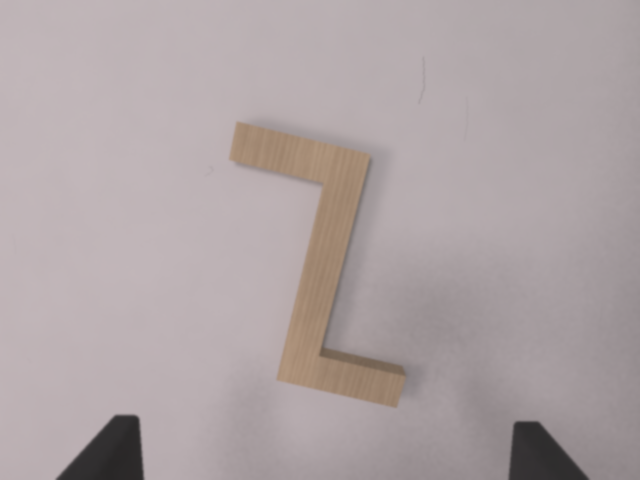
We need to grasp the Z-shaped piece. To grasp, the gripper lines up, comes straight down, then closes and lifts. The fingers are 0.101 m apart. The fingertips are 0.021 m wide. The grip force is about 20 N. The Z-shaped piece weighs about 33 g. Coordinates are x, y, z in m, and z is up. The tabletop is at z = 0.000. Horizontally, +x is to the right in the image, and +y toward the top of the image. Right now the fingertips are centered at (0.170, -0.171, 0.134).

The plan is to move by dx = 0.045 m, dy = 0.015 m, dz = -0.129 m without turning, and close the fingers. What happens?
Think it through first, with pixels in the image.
Open fingertips: (317, 274) and (507, 276)
Their height above the table: 0.005 m
Way in: a finger hits the Z-shaped piece at (314, 258).
Answer: A finger hits the Z-shaped piece on the way in.

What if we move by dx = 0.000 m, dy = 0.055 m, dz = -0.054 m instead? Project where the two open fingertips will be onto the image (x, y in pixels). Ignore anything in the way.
(188, 224) and (467, 226)

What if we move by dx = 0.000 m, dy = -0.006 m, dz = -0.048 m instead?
(192, 385) and (461, 388)

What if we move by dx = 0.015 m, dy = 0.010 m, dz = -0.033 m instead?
(221, 364) and (520, 368)

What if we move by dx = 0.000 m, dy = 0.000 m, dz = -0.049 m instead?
(192, 368) and (461, 372)

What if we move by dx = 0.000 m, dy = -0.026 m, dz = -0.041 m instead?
(189, 443) and (463, 447)

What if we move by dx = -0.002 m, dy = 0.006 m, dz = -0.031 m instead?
(170, 376) and (470, 380)
